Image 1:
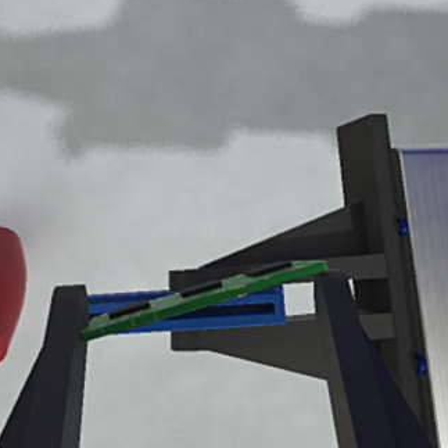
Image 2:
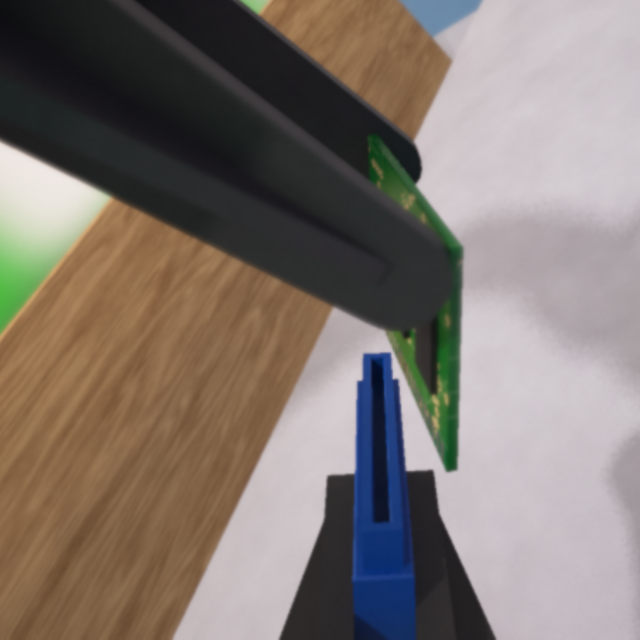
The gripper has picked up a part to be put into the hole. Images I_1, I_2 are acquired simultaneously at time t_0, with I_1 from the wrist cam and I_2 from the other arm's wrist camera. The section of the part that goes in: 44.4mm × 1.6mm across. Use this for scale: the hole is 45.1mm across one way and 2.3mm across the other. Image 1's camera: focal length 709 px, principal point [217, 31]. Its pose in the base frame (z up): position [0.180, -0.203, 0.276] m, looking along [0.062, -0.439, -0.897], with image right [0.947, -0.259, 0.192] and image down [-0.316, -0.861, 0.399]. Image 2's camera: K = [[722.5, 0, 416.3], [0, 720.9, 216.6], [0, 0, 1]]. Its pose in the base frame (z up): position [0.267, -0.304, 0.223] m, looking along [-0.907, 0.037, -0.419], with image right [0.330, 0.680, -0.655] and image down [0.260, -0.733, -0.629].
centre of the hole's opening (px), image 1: [178, 313]
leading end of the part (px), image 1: [194, 292]
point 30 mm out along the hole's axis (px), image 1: [173, 325]
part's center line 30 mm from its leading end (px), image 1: [206, 299]
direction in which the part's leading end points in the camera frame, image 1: [-0.10, 0.30, 0.95]
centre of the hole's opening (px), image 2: [379, 425]
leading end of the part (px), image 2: [408, 375]
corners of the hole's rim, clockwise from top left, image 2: [371, 357], [382, 357], [390, 520], [373, 521]
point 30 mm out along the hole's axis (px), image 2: [374, 265]
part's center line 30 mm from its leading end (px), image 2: [407, 205]
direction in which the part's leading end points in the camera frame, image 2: [0.00, 0.91, 0.41]
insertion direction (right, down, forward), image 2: [0.01, 0.94, 0.34]
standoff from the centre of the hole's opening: 12.2 mm
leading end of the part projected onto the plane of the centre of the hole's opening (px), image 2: [409, 439]
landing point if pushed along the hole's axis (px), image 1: [195, 289]

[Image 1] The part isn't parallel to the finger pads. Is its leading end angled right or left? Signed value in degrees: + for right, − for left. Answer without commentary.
-4

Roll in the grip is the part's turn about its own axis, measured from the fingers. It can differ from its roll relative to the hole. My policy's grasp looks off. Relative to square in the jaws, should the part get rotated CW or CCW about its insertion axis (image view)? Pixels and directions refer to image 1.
CW

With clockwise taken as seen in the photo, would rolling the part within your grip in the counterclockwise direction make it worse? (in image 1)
Yes

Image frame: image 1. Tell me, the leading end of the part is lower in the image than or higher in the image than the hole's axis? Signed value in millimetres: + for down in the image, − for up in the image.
-5.2

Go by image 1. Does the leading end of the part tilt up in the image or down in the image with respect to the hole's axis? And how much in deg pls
0 degrees

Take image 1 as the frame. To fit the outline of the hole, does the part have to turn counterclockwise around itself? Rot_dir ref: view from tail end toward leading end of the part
no

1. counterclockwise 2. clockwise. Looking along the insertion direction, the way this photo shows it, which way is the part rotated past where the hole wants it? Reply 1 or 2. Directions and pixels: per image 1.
1

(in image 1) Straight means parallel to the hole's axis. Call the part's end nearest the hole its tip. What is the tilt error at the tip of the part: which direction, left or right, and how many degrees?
Left, 4°

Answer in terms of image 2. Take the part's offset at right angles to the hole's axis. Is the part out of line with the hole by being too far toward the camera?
Yes
